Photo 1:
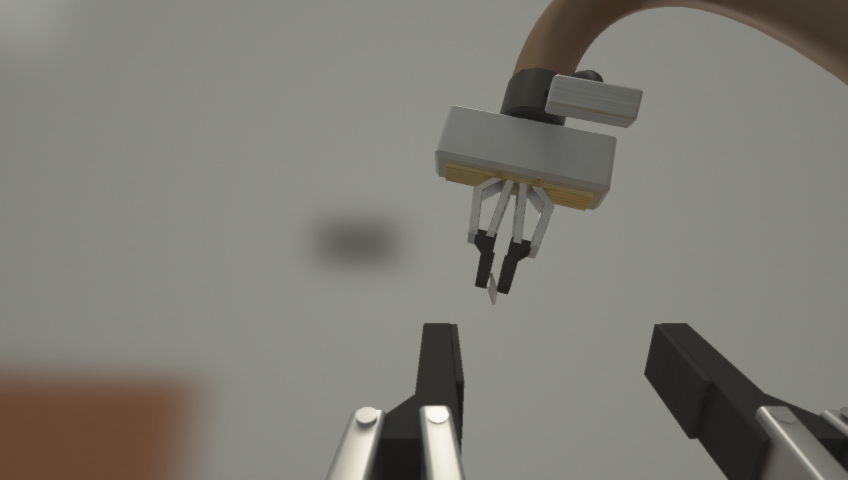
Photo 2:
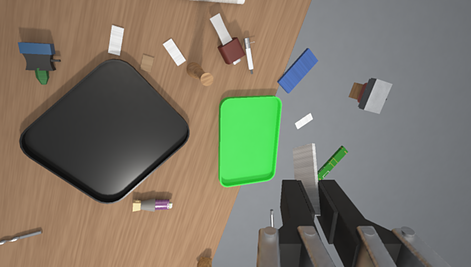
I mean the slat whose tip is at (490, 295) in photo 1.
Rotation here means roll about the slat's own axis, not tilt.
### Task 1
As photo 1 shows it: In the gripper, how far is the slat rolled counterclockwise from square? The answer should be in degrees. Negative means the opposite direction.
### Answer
31
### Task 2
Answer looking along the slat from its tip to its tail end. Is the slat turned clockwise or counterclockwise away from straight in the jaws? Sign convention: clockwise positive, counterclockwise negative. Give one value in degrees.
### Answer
-31
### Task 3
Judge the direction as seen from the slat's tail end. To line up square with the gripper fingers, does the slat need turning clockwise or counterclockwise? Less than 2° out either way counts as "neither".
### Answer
counterclockwise
